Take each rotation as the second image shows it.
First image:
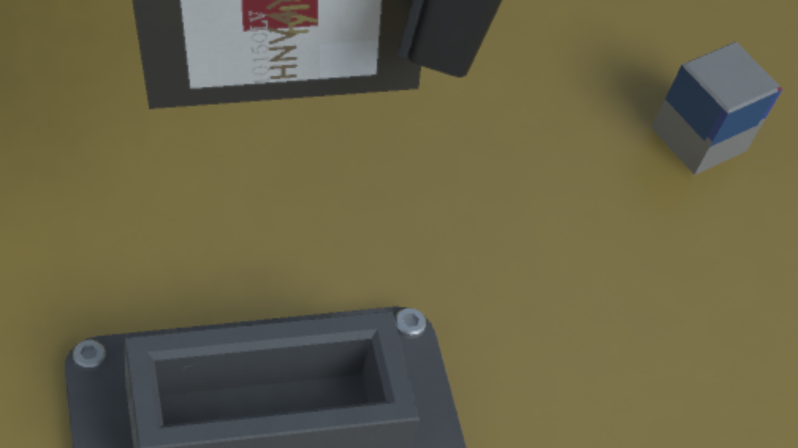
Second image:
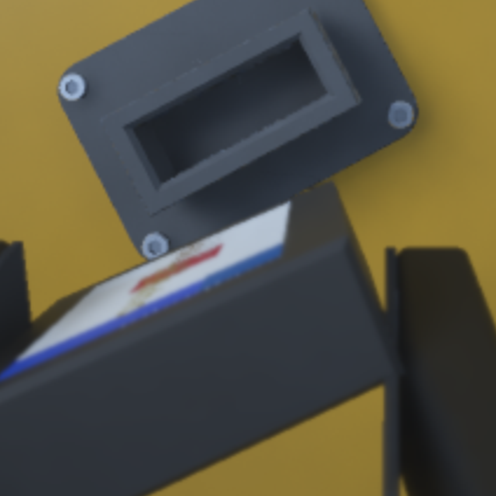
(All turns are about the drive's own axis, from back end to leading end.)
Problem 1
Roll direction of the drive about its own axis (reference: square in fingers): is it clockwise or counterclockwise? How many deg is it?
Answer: counterclockwise, 23°
